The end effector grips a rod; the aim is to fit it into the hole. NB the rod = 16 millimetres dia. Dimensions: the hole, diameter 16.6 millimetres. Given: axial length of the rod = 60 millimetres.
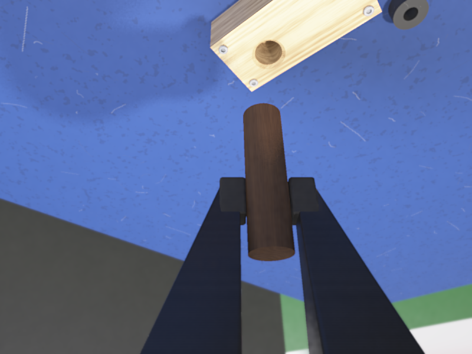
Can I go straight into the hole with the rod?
Not yet. Swing the rod's tail end 6° nearer to the camera, pivoting on its tip. Move the rod 6.7 mm to the right and 21.8 mm further from the camera. Then push it straight in.
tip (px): [261, 116]
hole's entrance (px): [268, 54]
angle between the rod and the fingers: 8°
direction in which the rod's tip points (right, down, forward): [-0.02, -0.86, 0.51]
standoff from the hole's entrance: 74.6 mm
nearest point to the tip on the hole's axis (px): [280, 147]
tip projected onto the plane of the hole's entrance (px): [253, 22]
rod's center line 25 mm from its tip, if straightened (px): [265, 161]
